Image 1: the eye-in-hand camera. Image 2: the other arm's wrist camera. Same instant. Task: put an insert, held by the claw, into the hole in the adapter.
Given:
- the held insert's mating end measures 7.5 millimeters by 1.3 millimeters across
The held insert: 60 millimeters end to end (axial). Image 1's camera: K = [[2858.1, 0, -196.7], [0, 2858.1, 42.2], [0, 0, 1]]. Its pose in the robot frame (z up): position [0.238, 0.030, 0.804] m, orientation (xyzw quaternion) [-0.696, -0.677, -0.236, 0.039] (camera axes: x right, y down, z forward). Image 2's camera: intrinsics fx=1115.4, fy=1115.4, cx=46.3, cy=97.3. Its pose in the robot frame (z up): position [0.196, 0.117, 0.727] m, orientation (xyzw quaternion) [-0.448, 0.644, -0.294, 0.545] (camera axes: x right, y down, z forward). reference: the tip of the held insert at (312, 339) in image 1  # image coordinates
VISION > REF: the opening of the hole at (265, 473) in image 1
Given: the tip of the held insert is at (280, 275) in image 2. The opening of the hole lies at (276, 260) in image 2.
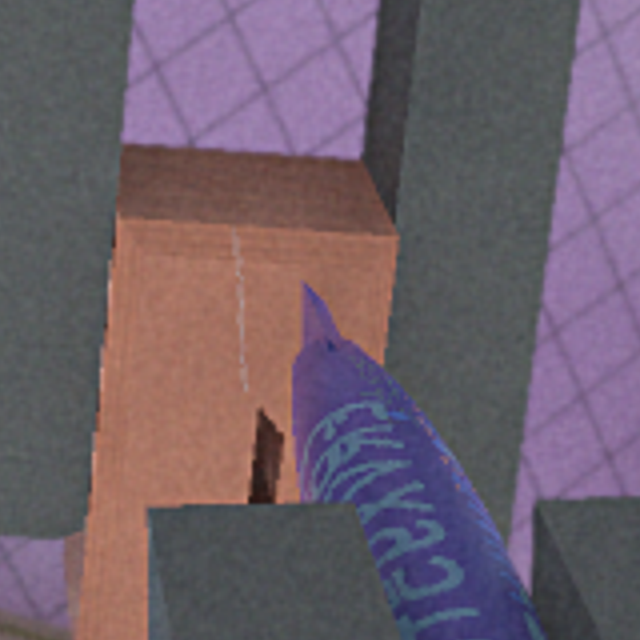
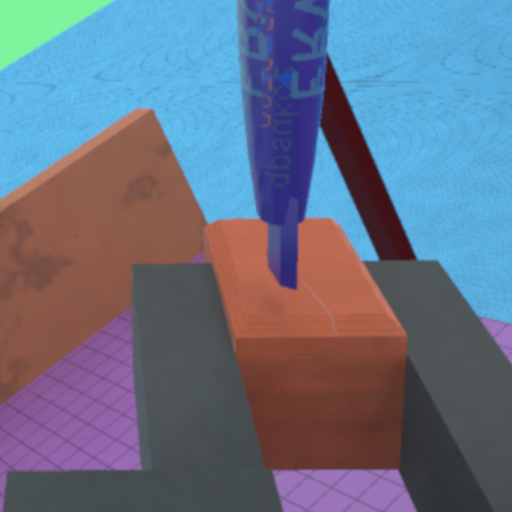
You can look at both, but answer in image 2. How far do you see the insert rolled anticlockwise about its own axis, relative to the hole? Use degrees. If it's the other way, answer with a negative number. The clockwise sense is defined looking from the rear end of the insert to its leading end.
6
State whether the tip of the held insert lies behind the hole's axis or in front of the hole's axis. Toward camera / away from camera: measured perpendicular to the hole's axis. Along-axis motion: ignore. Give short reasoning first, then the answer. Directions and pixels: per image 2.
Image 2: leading end at (280, 275), hole at (276, 260)
Image 1: leading end at (312, 339), hole at (265, 473)
Let g be the gap along the axis, d the offset away from image 2's camera, and s the offset to the right in image 2
s ≈ 0.4 mm
In image 2 it looks -1.5 mm out along the axis: 0.92 g + 0.39 d = -1.5
In image 1 it looks -6.6 mm out along the axis: 0.43 g + 0.78 d - 0.46 s = -6.6
Solving: g = 2.4 mm, d = -9.6 mm
Final answer: In front
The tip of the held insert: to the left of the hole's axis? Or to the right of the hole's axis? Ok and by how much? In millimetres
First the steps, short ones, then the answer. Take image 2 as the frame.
Leading end at (280, 275), hole at (276, 260)
Gap along the axis ≈ 2.5 mm
Pushed straight in, it lands at (279, 299)
Its miss has a component of 3.6 px to the right
Scale that way ≈ 9.87 px/mm
Offset = 3.6 / 9.87 = 0.4 mm
Final answer: Right, 0.4 mm
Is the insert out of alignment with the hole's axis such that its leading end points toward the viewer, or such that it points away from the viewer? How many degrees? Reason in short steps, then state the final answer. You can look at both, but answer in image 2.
If it were straight, the insert would be seen about 66° from end-on
It's seen about 66° from end-on
Its rear end leans 66 - 66 = 0°
Final answer: 0 degrees
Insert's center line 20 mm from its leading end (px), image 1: (374, 487)
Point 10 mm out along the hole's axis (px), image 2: (279, 172)
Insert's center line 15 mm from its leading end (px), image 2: (281, 130)
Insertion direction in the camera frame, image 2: [0.03, 0.97, 0.26]
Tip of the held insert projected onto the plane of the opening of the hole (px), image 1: (306, 323)
